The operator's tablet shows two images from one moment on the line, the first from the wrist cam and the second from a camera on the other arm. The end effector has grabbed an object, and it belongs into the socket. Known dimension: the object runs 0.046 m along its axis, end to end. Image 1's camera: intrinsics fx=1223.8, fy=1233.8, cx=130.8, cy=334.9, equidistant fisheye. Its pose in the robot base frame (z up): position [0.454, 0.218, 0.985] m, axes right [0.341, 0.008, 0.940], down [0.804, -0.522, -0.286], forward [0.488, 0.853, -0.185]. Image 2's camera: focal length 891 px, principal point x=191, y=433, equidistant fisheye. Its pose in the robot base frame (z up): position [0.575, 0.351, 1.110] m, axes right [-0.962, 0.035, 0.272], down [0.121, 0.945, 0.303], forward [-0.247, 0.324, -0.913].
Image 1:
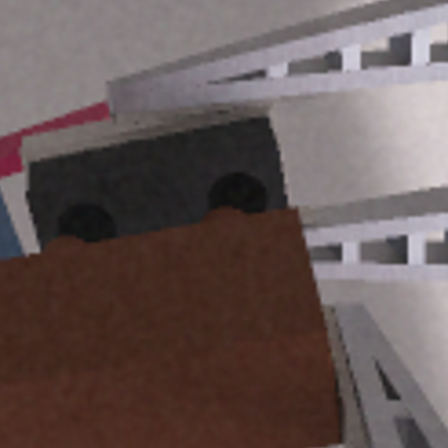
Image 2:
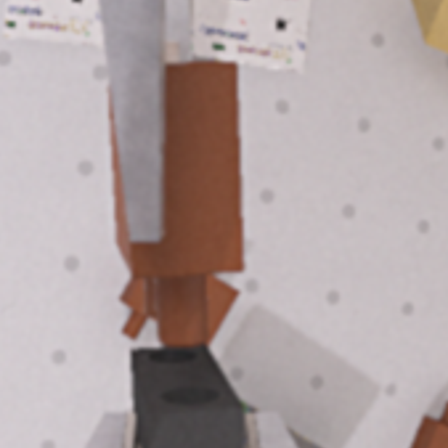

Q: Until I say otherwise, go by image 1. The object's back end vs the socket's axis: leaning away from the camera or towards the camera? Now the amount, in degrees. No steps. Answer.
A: 1° away
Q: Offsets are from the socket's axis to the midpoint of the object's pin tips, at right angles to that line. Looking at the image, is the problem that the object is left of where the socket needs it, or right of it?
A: It's left of it.
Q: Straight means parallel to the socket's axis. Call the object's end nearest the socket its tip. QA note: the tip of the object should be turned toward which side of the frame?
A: Left
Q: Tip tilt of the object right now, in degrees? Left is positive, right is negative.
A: -2°
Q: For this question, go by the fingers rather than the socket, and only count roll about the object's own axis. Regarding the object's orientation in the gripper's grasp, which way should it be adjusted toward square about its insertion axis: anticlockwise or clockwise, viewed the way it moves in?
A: Clockwise
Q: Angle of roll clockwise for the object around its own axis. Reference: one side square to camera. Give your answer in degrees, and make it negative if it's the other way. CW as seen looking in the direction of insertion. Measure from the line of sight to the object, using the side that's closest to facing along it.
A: -11
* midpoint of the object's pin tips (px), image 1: x=146, y=245
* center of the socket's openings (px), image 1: x=161, y=216
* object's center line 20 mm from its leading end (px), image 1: x=146, y=312
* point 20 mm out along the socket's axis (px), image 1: x=167, y=275
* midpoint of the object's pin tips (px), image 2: x=174, y=327
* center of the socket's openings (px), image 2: x=180, y=374
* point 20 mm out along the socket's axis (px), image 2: x=177, y=266
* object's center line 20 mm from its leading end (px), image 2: x=169, y=218
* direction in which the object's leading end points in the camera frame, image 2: [0.04, 0.95, 0.32]
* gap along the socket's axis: 8.1 mm
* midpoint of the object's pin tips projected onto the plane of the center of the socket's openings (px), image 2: x=176, y=370
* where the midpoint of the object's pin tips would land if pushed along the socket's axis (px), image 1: x=144, y=222
